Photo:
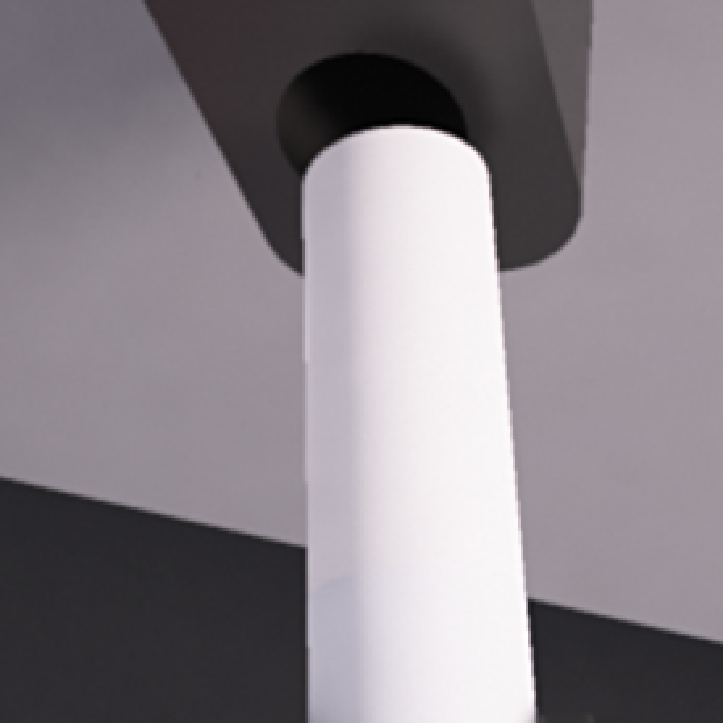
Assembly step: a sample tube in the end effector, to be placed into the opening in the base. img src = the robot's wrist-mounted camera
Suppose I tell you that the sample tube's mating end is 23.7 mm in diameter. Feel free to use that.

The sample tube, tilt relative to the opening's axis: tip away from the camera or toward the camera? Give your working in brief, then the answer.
If it were straight, the sample tube would be seen about 41° from end-on
It's seen about 53° from end-on
Its back end leans 53 - 41 = 12° away from the camera, so its tip points toward the camera
Answer: Toward

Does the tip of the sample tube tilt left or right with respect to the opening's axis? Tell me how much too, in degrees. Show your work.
Tip at x=395, y=181
50 mm back along its center line: x=413, y=544
If it were straight, that would be at x=336, y=493
The difference has a component of 88.7 px right
At about 9.18 px/mm, that's 88.7 / 9.18 = 9.7 mm
Its back end leans asin(9.7 / 50) = 11° that way, so its tip points left
Answer: Left, 11°

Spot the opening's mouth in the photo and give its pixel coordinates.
x=371, y=134

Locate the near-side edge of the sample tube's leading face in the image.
x=410, y=128

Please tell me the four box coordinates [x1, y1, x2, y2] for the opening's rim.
[275, 52, 467, 208]

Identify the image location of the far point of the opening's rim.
x=358, y=206

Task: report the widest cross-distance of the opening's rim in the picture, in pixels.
194 px

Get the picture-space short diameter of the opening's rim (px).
154 px

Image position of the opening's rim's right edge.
x=466, y=154

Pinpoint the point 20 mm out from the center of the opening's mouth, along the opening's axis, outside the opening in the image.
x=349, y=238

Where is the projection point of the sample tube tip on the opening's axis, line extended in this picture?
x=363, y=171

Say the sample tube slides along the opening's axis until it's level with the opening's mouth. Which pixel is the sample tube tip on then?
x=402, y=144

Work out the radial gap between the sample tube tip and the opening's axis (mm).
4.3 mm
